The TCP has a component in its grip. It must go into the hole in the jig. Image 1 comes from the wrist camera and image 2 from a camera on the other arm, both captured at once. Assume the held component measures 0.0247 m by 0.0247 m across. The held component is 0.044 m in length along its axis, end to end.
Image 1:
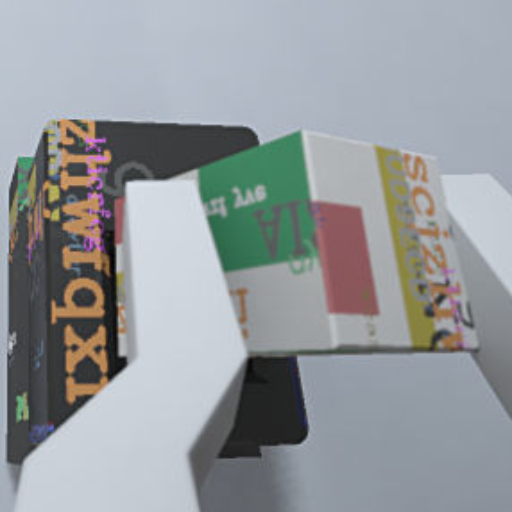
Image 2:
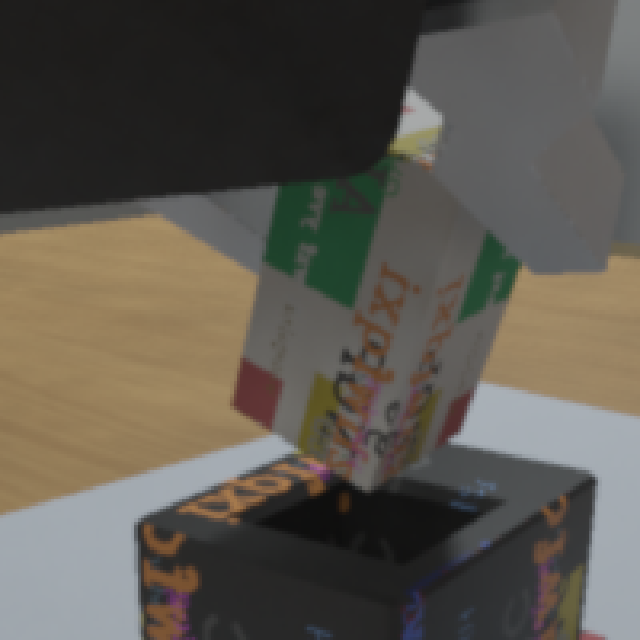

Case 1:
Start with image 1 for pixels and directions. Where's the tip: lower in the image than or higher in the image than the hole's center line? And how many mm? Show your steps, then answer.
Tip at x=176, y=279, hole at x=181, y=297
Gap along the axis ≈ 12.1 mm
Pushed straight in, it lands at x=157, y=292
Its miss has a component of 3.9 px toward the top of the picture
Scale that way ≈ 5.52 px/mm
Offset = 3.9 / 5.52 = 0.7 mm
=> 0.7 mm higher
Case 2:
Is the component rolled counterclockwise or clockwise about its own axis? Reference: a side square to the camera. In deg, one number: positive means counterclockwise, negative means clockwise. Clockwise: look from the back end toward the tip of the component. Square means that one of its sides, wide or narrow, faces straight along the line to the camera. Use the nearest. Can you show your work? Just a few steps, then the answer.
Across its tip, its midline runs from x=172, y=210 to x=181, y=353
Square to the camera, that would run from x=161, y=210 to x=191, y=352
So it's rolled about 11° clockwise
=> -11
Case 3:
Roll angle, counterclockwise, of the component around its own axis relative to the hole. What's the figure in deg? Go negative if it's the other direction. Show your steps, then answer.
Across its tip, its midline runs from x=172, y=210 to x=181, y=353
Matched to the hole, that would run from x=172, y=210 to x=181, y=353
So it's rolled about 0°
=> 0
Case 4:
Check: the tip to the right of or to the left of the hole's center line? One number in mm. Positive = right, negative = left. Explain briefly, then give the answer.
Tip at x=176, y=279, hole at x=181, y=297
Gap along the axis ≈ 12.1 mm
Pushed straight in, it lands at x=157, y=292
Its miss has a component of 23.9 px left
Scale that way ≈ 5.17 px/mm
Offset = 23.9 / 5.17 = 4.6 mm
=> -4.6
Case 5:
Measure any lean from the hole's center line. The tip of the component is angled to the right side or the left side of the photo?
It is angled to the left side.
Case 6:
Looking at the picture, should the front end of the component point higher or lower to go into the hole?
lower
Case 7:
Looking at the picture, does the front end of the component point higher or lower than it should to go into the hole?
higher
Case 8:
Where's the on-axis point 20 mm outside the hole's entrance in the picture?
x=218, y=274
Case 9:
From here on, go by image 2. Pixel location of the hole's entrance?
x=368, y=508
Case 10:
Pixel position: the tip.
x=347, y=422
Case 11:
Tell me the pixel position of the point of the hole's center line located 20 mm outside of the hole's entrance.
x=372, y=375
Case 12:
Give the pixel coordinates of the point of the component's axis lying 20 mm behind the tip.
x=382, y=299
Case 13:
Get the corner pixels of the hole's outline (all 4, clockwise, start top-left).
x=243, y=515, x=343, y=468, x=489, y=502, x=398, y=557
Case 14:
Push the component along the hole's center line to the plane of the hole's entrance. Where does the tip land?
x=345, y=500
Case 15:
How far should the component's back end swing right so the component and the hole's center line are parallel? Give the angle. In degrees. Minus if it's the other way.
-13
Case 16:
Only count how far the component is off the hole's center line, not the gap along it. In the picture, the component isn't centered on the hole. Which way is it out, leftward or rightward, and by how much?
Leftward, 3.4 mm
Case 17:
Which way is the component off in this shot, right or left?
It's off to the left.
